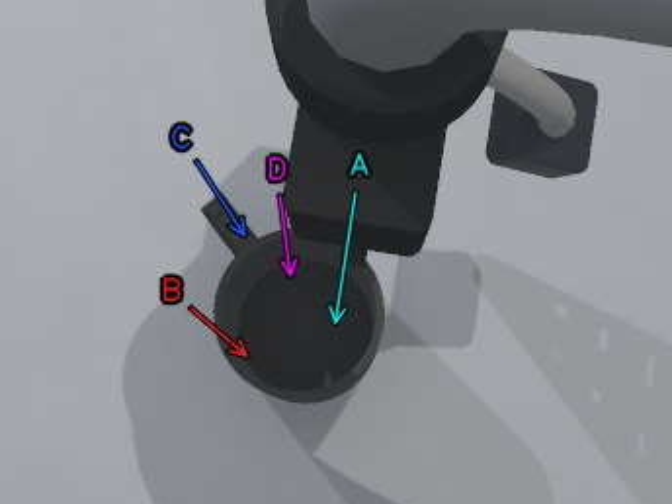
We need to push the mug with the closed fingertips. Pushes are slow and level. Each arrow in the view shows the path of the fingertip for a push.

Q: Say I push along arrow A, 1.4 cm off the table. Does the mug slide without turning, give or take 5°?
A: No.
